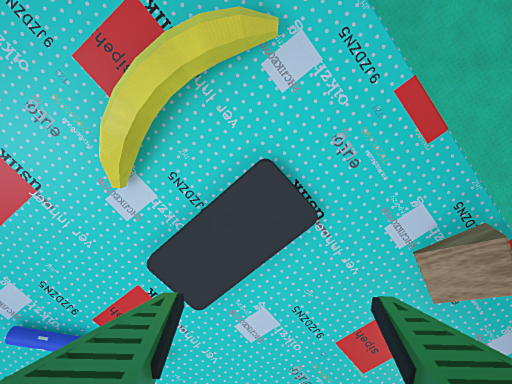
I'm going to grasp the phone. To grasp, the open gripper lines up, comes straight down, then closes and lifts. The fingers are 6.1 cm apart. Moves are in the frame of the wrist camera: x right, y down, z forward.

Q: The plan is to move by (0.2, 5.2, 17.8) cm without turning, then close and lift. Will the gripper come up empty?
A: Yes

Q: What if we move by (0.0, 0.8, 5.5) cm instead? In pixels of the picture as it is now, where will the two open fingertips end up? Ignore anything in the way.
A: (208, 278) and (331, 280)

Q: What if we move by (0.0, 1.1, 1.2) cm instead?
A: (191, 318) and (359, 321)
